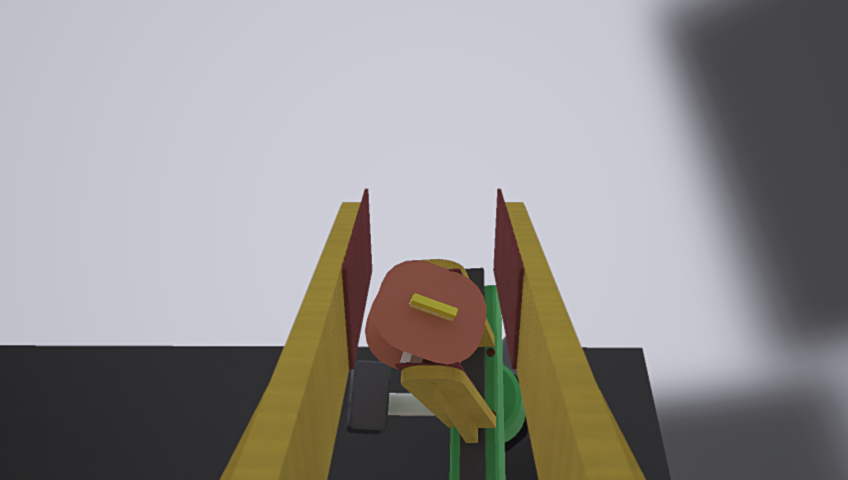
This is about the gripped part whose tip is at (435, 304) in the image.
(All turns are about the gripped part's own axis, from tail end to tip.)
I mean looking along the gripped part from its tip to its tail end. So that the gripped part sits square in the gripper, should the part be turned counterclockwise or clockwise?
Counterclockwise
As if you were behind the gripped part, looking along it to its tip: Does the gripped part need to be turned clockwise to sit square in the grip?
Yes
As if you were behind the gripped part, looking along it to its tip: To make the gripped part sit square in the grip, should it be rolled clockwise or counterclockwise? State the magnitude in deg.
Clockwise, 14°
